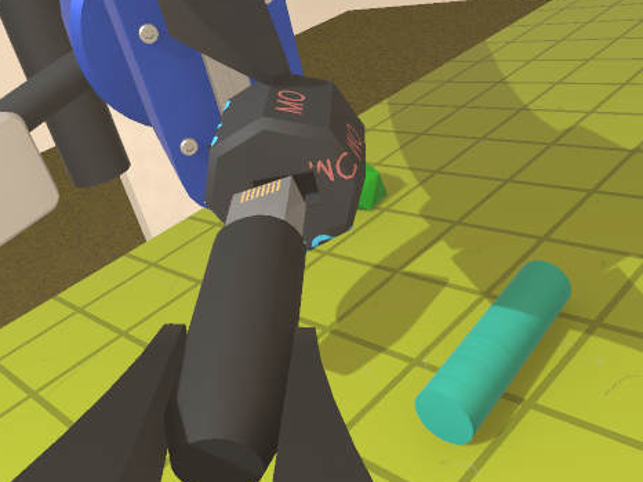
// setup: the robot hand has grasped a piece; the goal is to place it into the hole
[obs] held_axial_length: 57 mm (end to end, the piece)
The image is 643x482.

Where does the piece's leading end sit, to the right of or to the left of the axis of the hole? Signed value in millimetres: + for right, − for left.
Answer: -2.9
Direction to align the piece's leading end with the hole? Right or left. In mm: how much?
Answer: Right, 2.9 mm
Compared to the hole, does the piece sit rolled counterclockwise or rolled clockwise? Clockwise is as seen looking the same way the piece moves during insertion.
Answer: Counterclockwise
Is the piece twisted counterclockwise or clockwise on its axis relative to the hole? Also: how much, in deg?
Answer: Counterclockwise, 11°
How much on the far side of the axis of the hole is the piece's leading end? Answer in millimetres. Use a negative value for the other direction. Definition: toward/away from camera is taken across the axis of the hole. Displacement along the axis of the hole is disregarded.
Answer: -2.5
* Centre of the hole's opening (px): (286, 191)
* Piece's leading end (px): (269, 198)
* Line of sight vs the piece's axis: 34°
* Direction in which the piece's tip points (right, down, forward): [0.05, -0.57, 0.82]
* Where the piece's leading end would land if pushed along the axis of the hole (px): (273, 177)
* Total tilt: 0°
